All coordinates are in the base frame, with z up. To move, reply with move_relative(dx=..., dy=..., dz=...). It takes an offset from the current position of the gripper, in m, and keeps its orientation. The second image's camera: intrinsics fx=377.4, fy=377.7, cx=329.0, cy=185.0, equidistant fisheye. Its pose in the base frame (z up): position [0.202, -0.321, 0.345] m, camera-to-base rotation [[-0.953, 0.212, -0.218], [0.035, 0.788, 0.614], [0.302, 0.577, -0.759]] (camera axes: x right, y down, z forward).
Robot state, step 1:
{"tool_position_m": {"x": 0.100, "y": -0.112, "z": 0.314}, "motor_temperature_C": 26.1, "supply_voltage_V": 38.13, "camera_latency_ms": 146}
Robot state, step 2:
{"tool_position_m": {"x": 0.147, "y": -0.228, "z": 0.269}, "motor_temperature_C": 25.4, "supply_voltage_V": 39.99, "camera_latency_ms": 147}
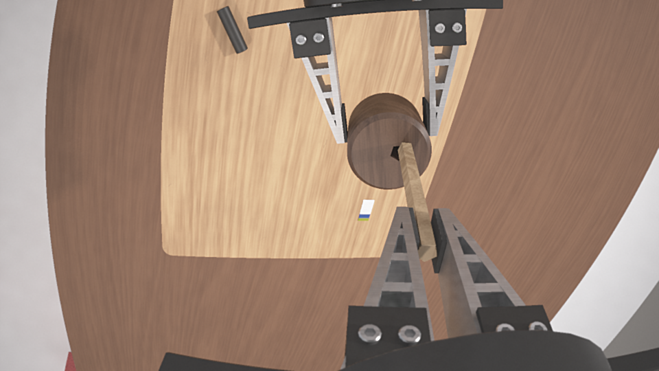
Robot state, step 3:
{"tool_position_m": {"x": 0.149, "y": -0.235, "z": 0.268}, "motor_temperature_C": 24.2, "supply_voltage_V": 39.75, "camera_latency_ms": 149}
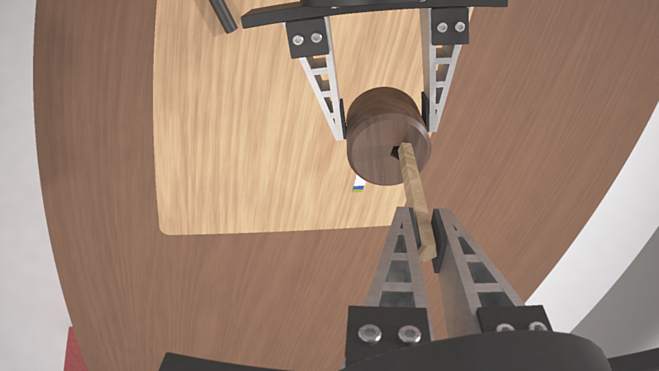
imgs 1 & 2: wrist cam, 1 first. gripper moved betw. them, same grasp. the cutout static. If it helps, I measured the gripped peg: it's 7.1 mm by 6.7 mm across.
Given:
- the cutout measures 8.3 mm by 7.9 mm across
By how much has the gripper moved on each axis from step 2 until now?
{"x": 0.002, "y": -0.007, "z": -0.001}
